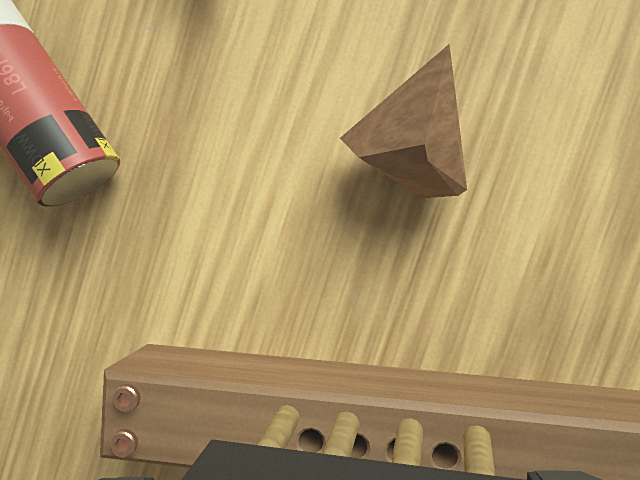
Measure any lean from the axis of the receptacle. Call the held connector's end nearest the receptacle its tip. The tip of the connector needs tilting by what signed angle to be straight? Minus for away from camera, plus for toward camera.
-10°
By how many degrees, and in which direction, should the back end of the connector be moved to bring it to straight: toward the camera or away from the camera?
10°, toward the camera
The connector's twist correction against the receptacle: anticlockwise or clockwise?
The twist correction is clockwise.
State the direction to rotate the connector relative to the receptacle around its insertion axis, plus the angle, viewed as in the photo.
clockwise, 4°
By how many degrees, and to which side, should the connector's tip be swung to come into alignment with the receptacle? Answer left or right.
9 degrees, left
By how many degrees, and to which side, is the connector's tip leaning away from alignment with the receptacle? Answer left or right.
9 degrees, right
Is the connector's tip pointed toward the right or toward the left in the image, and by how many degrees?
Toward the right, 9°
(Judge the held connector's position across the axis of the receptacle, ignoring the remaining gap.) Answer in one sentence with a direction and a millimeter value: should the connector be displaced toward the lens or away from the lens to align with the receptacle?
It should be displaced 15.1 mm away from the lens.
